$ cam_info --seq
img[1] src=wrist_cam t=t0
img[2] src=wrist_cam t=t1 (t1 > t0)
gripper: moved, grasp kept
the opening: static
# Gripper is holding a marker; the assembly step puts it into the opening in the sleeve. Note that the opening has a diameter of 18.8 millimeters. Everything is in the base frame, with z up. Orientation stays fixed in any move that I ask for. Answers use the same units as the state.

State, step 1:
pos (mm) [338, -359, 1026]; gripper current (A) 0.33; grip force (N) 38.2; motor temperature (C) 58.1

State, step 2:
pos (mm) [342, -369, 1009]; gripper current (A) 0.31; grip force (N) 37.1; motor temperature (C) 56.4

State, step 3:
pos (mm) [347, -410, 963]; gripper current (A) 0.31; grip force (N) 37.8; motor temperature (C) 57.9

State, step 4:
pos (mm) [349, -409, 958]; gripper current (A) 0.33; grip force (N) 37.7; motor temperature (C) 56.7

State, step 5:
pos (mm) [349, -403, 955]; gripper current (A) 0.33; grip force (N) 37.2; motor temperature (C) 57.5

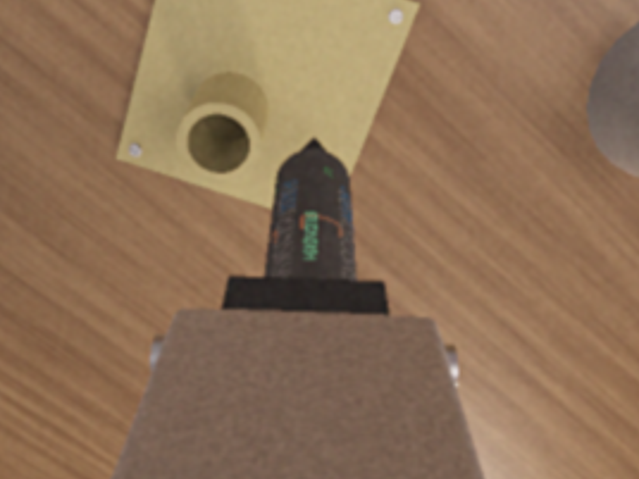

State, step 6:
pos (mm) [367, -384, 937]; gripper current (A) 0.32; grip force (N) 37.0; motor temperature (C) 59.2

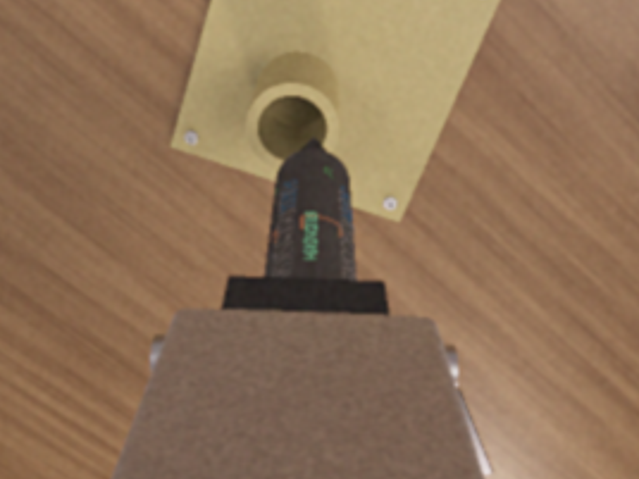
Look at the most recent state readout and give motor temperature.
59.2 C
